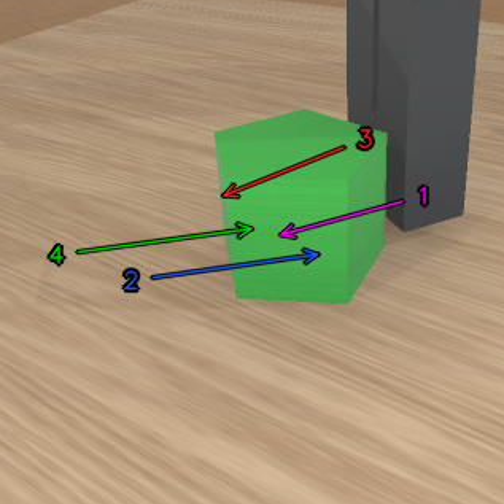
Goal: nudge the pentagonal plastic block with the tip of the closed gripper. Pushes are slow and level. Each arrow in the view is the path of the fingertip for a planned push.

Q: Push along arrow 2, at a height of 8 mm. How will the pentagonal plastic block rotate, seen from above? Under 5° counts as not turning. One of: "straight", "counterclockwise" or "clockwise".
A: counterclockwise
